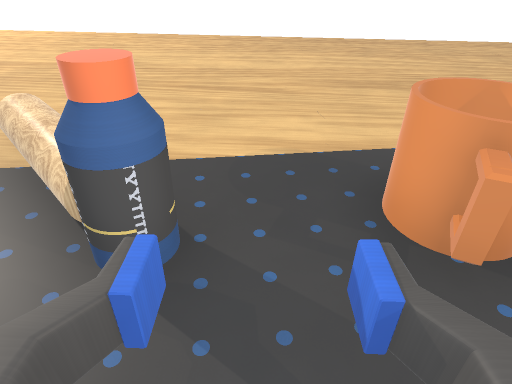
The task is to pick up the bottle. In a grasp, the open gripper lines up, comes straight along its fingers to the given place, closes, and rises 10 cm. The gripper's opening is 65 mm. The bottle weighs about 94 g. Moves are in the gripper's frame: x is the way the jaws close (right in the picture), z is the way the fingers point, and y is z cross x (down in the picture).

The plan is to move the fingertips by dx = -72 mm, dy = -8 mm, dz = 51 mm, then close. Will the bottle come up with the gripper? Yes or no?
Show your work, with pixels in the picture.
Open fingertips: [31, 166] and [173, 169]
Their height above the table: 51 mm
Way in: clear.
The fingers overlap it by 17 mm from their tips.
Width at the pads: 43 mm
Once gripped, the pads press on it about 20° from head-on.
Weight: about 94 g
Center of mass: [122, 177]
The pads can hold that.
Answer: Yes
